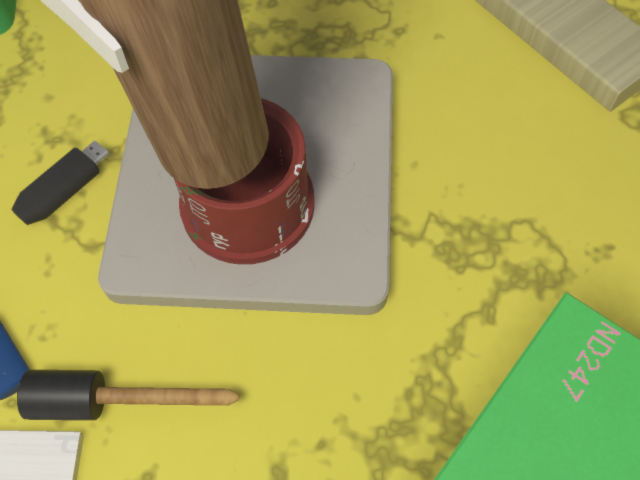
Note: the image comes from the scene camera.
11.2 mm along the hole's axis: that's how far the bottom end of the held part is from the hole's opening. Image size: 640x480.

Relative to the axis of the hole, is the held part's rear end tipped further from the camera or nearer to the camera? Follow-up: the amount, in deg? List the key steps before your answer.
If it were straight, the held part would be seen about 36° from end-on
It's seen about 34° from end-on
Its rear end leans 36 - 34 = 2° nearer to the camera, so its tip points further from the camera
Answer: 2° nearer
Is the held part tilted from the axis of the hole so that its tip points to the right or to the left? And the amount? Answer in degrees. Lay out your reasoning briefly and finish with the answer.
Tip at (213, 142)
50 mm back along its center line: (171, 25)
If it were straight, that would be at (182, 16)
The difference has a component of 13.3 px to the left
At about 4.46 px/mm, that's 13.3 / 4.46 = 3.0 mm
Its rear end leans asin(3.0 / 50) = 3° that way, so its tip points to the right
Answer: 3° right
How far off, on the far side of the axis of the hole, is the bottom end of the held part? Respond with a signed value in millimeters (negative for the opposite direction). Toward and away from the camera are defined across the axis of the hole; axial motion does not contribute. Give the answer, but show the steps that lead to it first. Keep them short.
Tip at (213, 142), hole at (236, 149)
Gap along the axis ≈ 11.2 mm
Pushed straight in, it lands at (218, 164)
Its miss has a component of 10.6 px nearer to the camera
Scale that way ≈ 2.79 px/mm
Offset = 10.6 / 2.79 = 3.8 mm
Answer: -3.8
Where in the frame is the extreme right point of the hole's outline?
(291, 138)
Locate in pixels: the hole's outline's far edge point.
(226, 105)
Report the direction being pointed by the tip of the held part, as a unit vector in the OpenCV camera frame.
[0.07, 0.41, 0.91]
